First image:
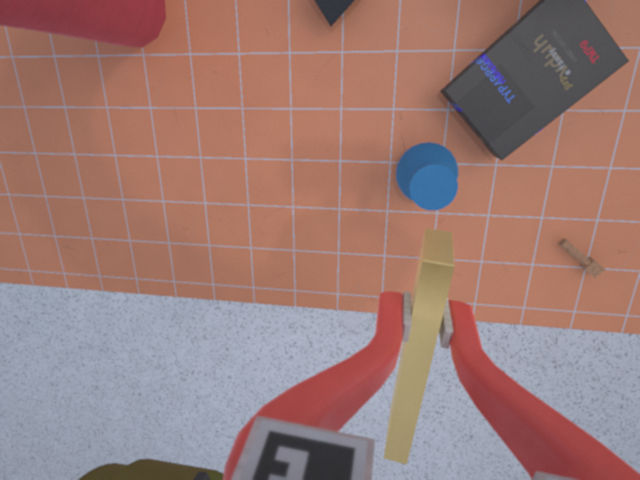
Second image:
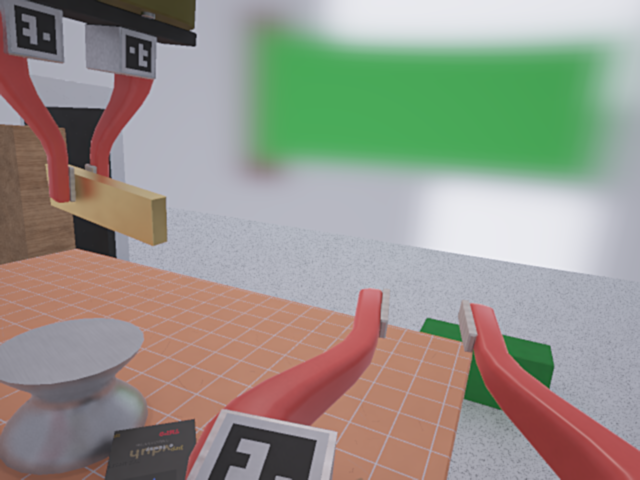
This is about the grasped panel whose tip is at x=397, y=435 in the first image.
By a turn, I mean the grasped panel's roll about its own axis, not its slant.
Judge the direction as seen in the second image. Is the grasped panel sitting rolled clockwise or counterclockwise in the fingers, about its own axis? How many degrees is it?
counterclockwise, 4.1 deg
